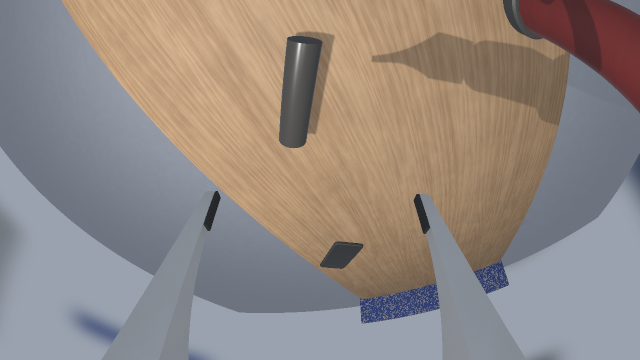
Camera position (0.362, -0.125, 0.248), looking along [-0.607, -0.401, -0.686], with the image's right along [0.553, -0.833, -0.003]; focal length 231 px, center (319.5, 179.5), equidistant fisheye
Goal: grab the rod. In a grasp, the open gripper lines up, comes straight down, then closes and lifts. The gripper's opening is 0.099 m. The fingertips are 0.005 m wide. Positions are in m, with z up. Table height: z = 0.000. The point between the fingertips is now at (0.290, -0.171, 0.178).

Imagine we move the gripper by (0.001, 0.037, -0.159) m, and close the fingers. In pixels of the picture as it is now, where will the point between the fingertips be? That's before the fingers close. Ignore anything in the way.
(288, 55)

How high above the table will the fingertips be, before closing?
0.018 m

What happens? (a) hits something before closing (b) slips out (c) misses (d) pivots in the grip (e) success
e

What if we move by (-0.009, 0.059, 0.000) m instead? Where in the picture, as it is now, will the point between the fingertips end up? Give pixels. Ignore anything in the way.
(195, 158)

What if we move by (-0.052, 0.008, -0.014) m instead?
(264, 216)

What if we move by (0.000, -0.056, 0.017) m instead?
(399, 252)

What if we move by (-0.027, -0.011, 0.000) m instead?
(307, 227)

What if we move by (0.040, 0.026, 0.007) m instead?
(316, 116)

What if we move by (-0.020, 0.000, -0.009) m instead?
(297, 203)

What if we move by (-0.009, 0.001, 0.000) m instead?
(305, 204)

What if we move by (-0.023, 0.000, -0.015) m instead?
(295, 197)
